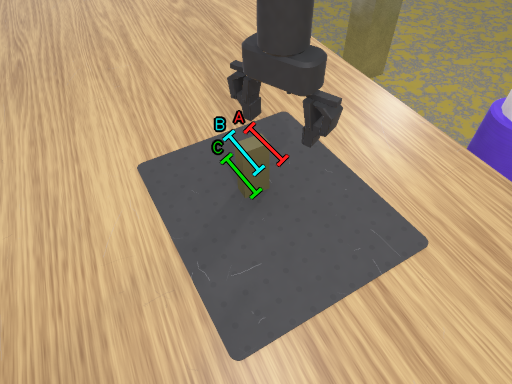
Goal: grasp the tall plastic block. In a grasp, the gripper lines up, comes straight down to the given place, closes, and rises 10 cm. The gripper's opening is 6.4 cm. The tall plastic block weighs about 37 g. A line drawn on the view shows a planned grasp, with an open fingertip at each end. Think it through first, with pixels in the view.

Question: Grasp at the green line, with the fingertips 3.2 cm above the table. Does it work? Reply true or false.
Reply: Open fingertips: (226, 158) and (256, 193)
Way in: clear.
The fingers overlap it by 3.7 cm from their tips.
Width at the pads: 1.8 cm
Once gripped, the pads press on it head-on.
Weight: about 37 g
Center of mass: (252, 167), 1.4 cm horizontally from the middle of where it's gripped
The pads can hold that.
Answer: true
